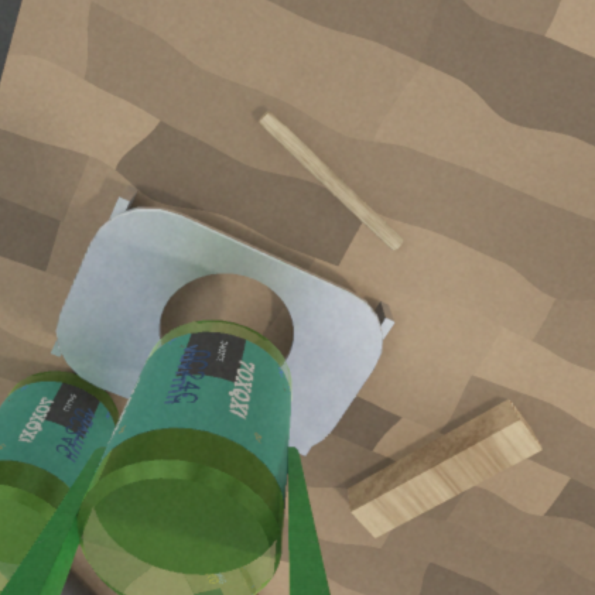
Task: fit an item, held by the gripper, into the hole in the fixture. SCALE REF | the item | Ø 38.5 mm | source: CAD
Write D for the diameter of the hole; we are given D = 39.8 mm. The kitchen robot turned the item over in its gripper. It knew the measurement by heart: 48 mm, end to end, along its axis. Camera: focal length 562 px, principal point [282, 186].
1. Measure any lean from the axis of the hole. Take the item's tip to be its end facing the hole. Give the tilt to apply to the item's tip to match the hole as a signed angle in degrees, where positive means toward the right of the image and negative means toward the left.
-3°
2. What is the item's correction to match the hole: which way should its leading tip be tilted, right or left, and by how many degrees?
Left, 3 degrees
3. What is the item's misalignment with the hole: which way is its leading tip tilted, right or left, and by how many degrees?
Right, 3 degrees
